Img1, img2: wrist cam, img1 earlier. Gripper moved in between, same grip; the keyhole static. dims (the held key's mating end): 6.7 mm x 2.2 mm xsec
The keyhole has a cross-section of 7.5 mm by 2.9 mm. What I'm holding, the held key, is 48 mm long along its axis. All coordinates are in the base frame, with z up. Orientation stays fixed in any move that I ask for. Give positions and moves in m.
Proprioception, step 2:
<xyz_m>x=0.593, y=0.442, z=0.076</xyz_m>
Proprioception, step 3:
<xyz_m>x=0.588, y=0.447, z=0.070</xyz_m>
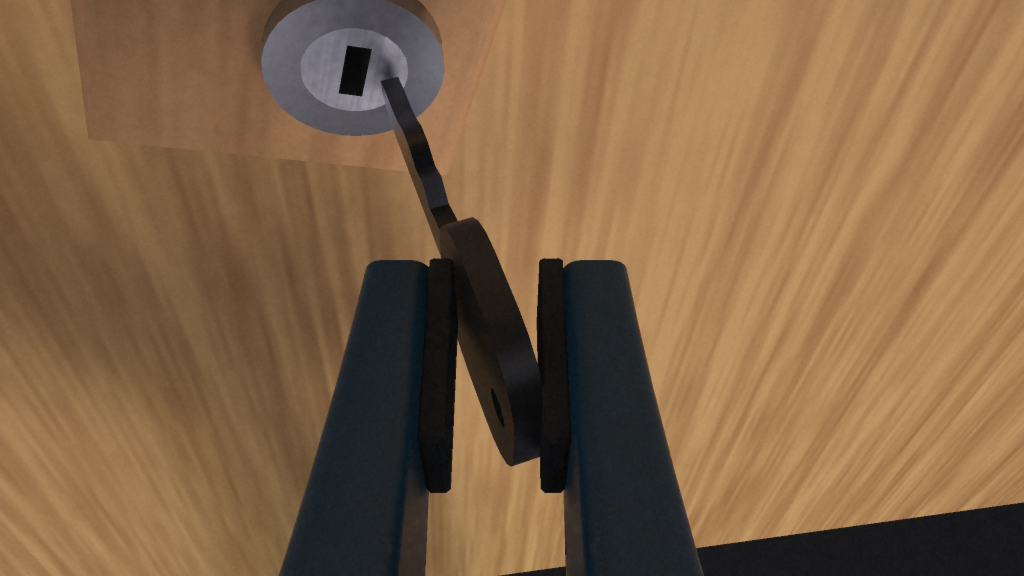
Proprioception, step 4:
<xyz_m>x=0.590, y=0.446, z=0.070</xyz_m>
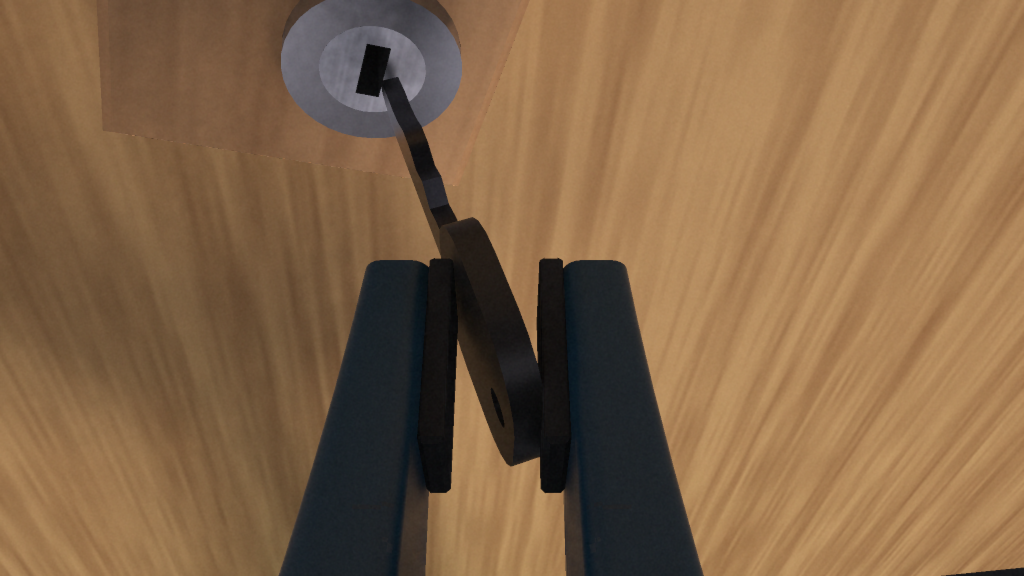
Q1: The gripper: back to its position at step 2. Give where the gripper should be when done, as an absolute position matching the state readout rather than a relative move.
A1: x=0.593, y=0.442, z=0.076
